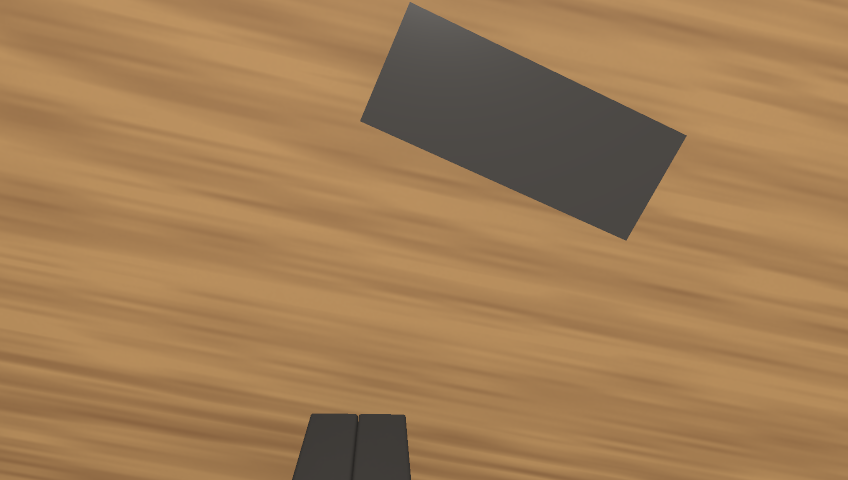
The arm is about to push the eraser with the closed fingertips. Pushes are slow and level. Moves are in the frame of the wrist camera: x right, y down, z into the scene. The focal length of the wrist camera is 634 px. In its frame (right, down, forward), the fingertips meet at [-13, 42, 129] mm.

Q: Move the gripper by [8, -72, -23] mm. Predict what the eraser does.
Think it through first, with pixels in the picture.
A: The push goes from [359, 448] to [391, 63].
In the picture, it goes mostly up.
The center of mass is at [519, 124].
The push's line passes left of the center of mass.
Pushing up, left of the center of mass, turns it clockwise.
Answer: It slides, and turns clockwise by about 40° (seen from above).
